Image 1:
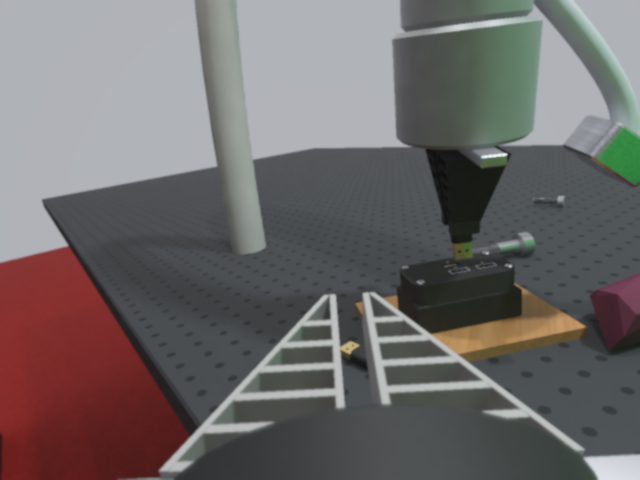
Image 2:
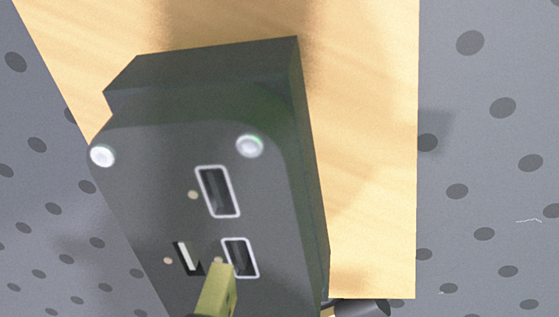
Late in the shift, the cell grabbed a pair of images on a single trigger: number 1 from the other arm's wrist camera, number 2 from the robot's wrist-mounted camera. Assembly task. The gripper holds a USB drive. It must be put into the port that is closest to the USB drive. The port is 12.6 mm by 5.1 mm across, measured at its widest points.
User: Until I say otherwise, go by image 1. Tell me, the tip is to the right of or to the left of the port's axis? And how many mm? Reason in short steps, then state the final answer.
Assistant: Tip at (462,257), port at (459,270)
Gap along the axis ≈ 8.6 mm
Pushed straight in, it lands at (463,269)
Its miss has a component of 4.1 px right
Scale that way ≈ 1.5 px/mm
Offset = 4.1 / 1.5 = 2.7 mm
So: Right, 2.7 mm
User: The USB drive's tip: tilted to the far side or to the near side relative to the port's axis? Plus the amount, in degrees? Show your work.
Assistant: Tip at (462,257)
10 mm back along its center line: (461,244)
If it were straight, that would be at (462,244)
The difference has a component of 0.1 px to the far side
At about 0.46 px/mm, that's 0.1 / 0.46 = 0.2 mm
Its back end leans asin(0.2 / 10) = 1° that way, so its tip points to the near side
So: Near side, 1 degree
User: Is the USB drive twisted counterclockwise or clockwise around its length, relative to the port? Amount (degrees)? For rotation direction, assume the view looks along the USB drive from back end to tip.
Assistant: Clockwise, 11 degrees
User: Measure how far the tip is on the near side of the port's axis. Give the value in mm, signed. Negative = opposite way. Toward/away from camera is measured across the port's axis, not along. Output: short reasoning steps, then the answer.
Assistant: Image 1: tip at (462,257), port at (459,270)
Image 2: tip at (225,280), port at (240,258)
Let g be the gap along the axis, d the offset away from image 1's camera, and s the offset to the right in image 1
s ≈ 2.7 mm
In image 1 it looks 8.8 mm out along the axis: 0.93 g + 0.38 d = 8.8
In image 2 it looks -2.1 mm across the axis (right is positive): -1.0 d + 0.06 s = -2.1
Solving: g = 8.5 mm, d = 2.3 mm
So: -2.3
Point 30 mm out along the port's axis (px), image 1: (457,229)
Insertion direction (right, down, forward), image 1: [0.13, 0.95, 0.29]
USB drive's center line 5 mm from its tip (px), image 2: (218,301)
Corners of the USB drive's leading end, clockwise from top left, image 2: (212,260), (233,263), (237,298), (217,294)
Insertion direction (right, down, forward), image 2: [0.13, -0.60, 0.79]
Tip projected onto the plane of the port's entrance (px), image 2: (233,248)
